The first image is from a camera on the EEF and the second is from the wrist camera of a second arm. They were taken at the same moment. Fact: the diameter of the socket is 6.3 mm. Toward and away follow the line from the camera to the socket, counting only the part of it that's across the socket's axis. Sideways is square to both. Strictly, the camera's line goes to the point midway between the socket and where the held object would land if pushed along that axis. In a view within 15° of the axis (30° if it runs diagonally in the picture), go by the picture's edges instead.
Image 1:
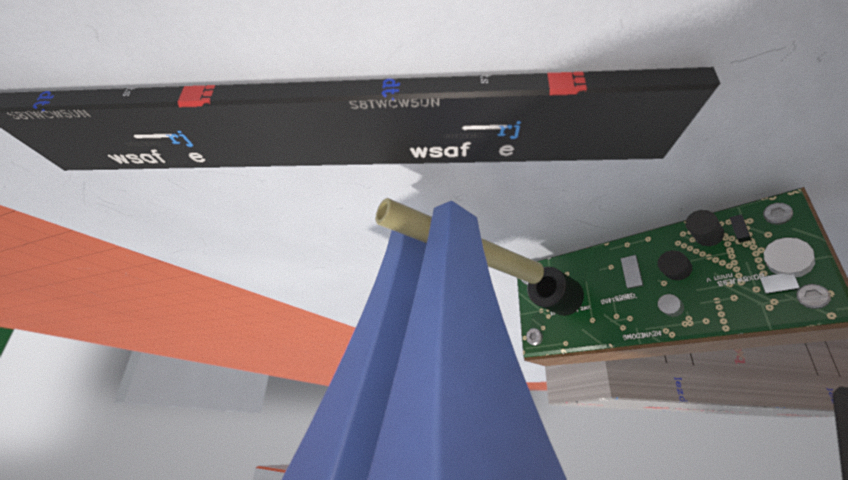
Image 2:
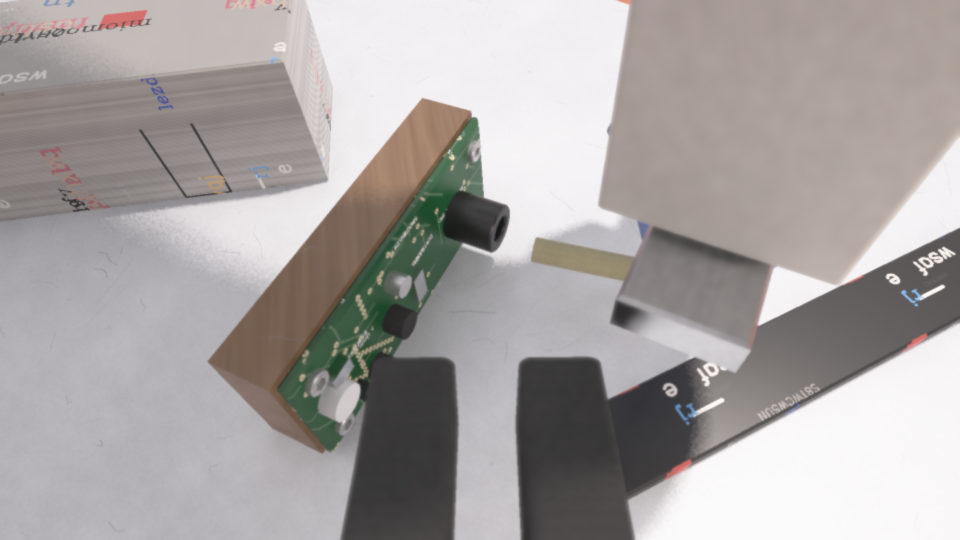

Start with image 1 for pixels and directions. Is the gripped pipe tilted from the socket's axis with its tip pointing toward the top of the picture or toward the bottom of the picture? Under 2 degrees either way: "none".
Up
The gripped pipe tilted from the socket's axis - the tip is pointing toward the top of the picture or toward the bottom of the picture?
Up
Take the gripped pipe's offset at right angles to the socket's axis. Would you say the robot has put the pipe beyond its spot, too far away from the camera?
No
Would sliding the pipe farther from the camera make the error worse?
No
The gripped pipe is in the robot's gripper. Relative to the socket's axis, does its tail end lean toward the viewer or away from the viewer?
Away
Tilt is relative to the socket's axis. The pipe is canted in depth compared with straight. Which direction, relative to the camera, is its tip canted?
Toward the camera
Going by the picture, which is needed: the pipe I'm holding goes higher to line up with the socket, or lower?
lower
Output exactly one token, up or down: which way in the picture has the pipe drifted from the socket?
up
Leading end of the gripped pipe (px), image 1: (534, 272)
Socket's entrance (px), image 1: (545, 285)
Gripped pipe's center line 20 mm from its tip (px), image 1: (481, 251)
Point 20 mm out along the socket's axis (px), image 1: (506, 265)
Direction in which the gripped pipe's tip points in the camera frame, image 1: [0.80, 0.31, 0.51]
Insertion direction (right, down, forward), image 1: [0.69, 0.34, 0.64]
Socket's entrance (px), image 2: (500, 229)
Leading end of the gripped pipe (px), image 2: (533, 249)
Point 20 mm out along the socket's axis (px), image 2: (580, 255)
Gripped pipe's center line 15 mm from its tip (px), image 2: (598, 262)
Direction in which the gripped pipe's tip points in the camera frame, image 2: [-0.96, -0.21, 0.18]
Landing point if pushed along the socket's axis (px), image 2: (497, 237)
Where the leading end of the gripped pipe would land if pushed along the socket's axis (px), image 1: (551, 282)
